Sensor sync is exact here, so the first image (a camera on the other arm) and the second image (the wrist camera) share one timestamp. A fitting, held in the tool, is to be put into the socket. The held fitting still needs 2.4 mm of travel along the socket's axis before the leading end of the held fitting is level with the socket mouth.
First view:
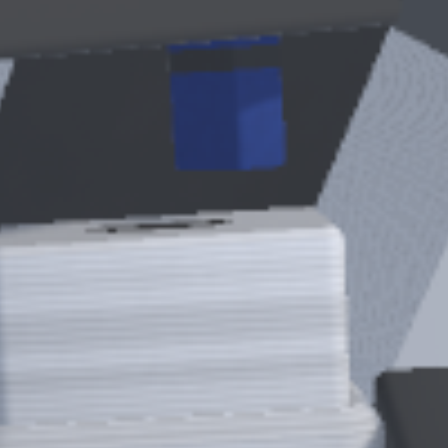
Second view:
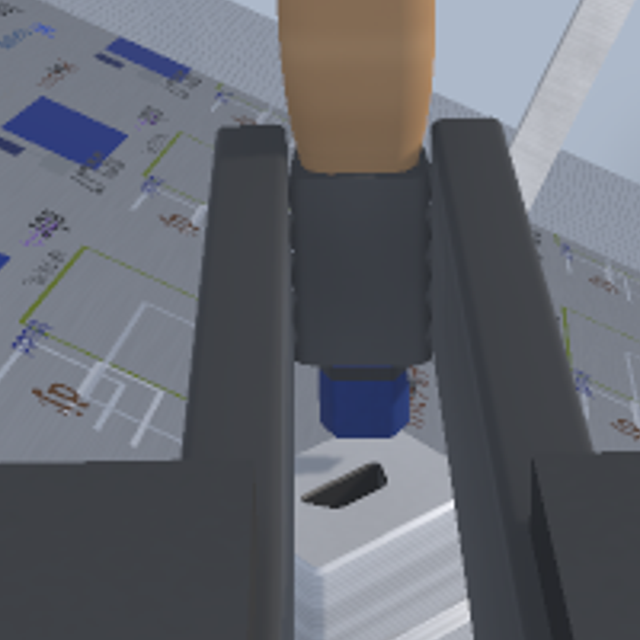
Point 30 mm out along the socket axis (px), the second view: [344, 89]
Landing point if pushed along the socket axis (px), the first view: [223, 218]

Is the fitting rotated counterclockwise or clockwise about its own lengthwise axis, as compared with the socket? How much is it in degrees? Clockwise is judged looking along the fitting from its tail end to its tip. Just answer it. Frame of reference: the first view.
Clockwise, 42°
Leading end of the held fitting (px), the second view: [364, 430]
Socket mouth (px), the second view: [349, 487]

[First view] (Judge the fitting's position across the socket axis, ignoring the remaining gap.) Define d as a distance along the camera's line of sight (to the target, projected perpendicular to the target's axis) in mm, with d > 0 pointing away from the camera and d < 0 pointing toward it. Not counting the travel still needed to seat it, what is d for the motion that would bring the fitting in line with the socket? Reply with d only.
-2.2
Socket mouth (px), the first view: [159, 226]
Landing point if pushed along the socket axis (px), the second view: [364, 459]
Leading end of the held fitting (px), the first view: [221, 168]
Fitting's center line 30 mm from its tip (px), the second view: [356, 34]
